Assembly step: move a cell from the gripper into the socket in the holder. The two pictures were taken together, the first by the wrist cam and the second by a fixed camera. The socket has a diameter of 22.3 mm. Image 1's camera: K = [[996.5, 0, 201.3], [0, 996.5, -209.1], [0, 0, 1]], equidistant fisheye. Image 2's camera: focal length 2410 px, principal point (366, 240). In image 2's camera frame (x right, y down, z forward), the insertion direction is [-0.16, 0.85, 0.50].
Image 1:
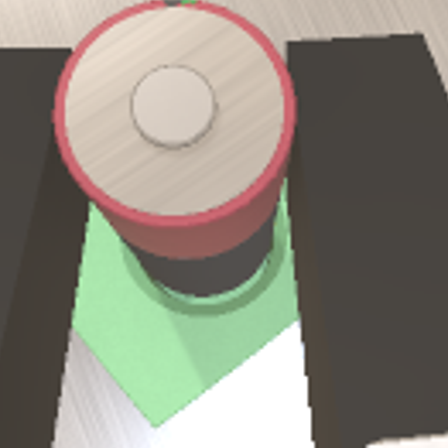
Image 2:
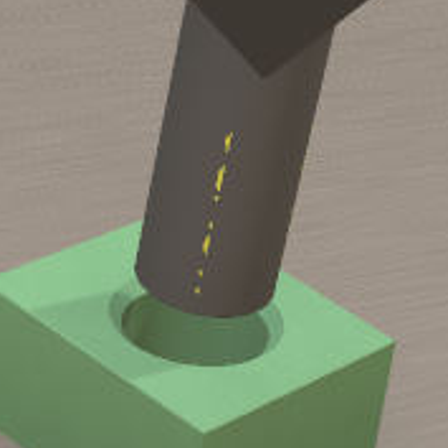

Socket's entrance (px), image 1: (203, 235)
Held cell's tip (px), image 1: (202, 230)
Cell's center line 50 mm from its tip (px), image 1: (185, 159)
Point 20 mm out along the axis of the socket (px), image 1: (199, 223)
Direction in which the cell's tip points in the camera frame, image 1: [0.04, 0.56, 0.83]
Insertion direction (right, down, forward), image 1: [0.03, 0.51, 0.86]
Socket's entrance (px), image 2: (196, 316)
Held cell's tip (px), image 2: (204, 280)
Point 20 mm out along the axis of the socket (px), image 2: (213, 200)
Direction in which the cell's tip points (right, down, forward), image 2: [-0.21, 0.85, 0.48]
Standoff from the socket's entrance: 0.006 m
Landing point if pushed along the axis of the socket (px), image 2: (199, 316)
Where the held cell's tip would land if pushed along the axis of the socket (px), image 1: (203, 233)
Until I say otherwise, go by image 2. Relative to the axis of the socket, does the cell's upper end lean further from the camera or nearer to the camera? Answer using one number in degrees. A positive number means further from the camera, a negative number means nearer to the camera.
+1
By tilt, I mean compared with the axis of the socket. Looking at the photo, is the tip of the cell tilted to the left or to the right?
To the left.
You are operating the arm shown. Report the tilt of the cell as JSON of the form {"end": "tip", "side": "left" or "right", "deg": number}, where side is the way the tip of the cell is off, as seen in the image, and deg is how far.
{"end": "tip", "side": "left", "deg": 3}
